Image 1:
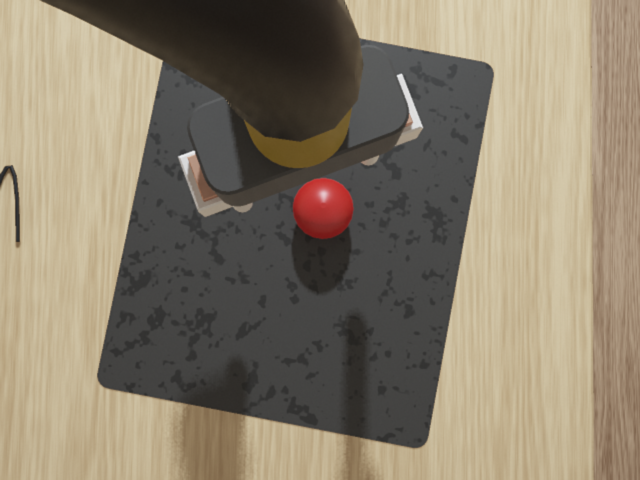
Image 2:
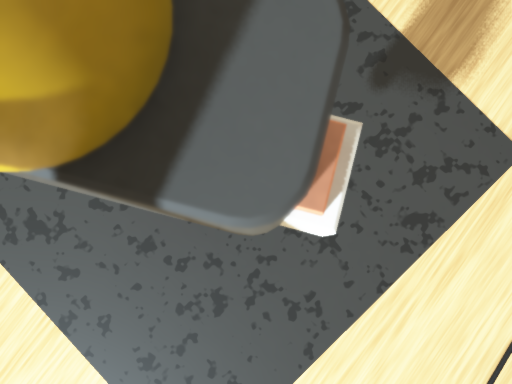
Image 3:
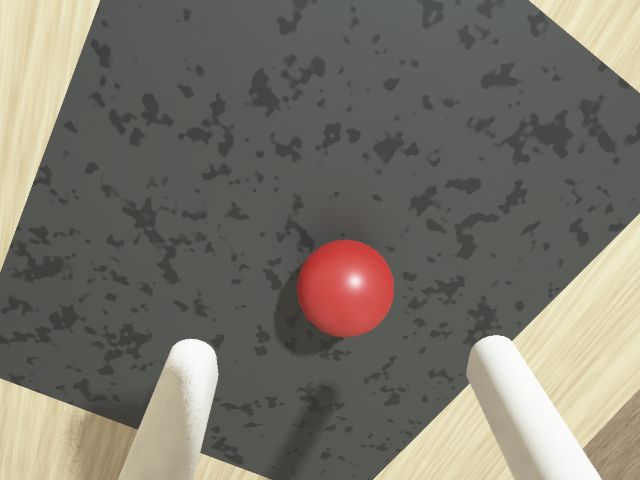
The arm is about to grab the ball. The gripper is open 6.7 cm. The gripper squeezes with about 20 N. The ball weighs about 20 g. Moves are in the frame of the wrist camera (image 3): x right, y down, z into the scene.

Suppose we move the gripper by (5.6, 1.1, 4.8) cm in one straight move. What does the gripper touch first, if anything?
Nothing

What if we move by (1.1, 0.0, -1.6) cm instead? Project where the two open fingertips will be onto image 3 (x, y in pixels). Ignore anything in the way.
(250, 381) and (535, 376)

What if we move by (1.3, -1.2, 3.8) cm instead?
(280, 298) and (468, 296)

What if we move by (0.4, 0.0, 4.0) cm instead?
(254, 331) and (440, 329)

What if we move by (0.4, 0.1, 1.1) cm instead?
(242, 354) and (469, 351)

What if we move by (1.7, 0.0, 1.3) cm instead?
(287, 350) and (510, 347)

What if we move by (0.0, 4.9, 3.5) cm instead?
(241, 476) and (433, 472)

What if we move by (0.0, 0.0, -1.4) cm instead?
(204, 378) and (485, 374)
